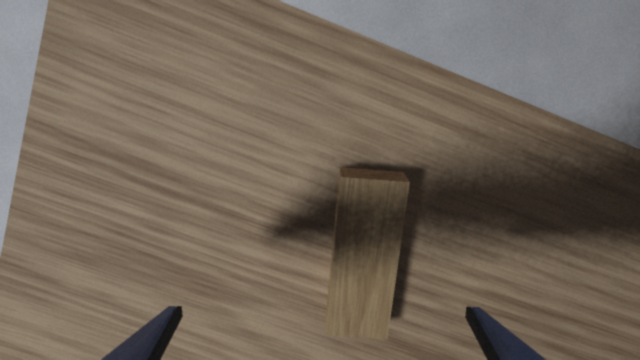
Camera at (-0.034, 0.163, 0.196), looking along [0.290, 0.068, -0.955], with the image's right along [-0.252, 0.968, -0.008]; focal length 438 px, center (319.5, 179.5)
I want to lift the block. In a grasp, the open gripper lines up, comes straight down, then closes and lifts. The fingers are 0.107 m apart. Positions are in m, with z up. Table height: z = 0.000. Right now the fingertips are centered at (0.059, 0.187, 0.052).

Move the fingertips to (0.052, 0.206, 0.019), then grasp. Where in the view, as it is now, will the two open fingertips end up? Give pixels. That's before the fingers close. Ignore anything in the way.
(248, 263) and (487, 263)

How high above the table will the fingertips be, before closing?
0.019 m

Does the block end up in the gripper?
No.
